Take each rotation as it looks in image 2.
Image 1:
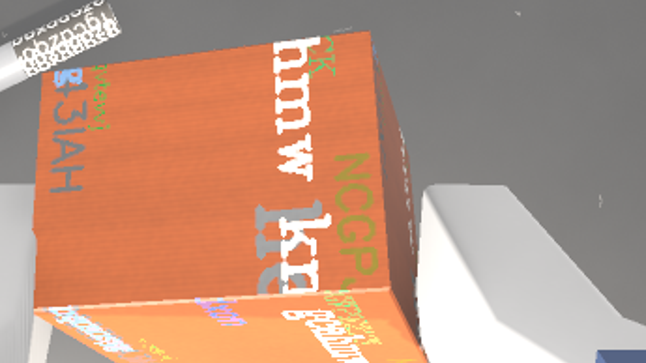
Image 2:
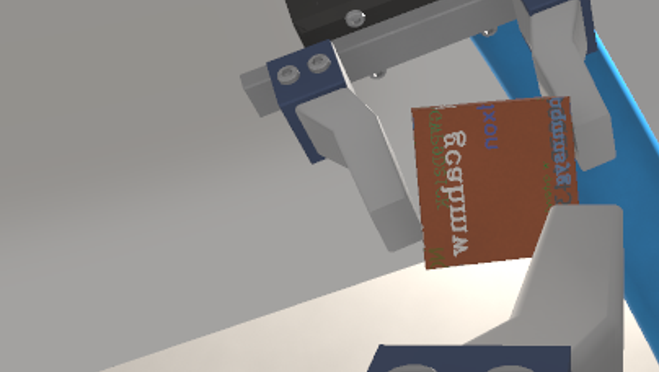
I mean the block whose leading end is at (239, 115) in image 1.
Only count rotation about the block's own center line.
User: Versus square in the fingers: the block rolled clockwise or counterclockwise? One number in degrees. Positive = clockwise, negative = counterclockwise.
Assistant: 17
